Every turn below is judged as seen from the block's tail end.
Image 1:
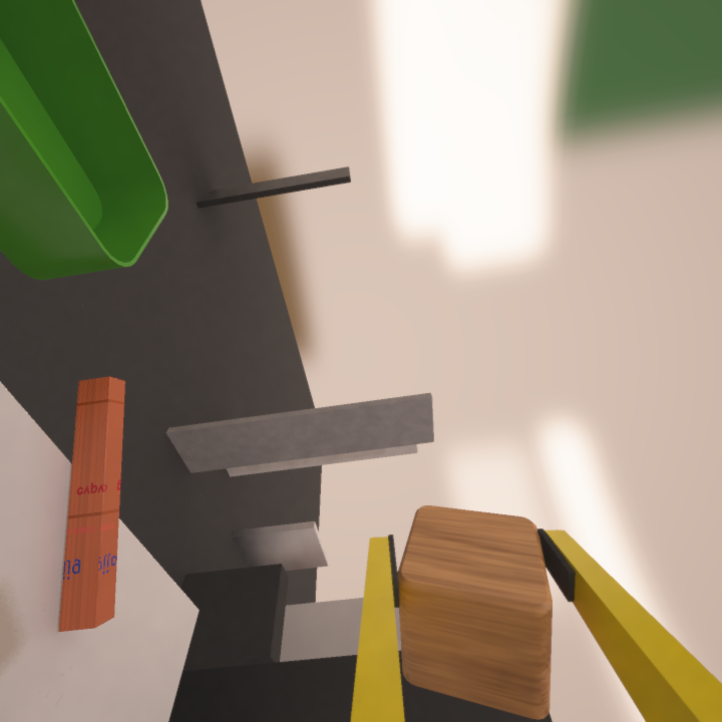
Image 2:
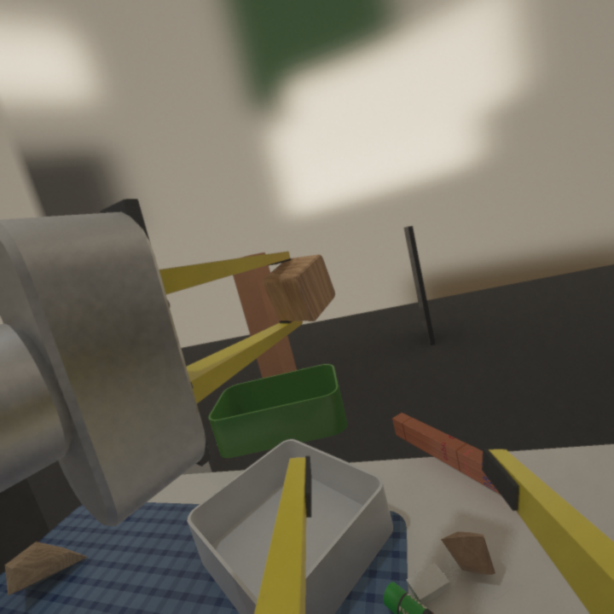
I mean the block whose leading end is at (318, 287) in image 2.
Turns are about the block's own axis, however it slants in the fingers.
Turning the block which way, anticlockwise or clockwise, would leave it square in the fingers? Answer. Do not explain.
anticlockwise
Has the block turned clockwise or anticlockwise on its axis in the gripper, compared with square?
clockwise
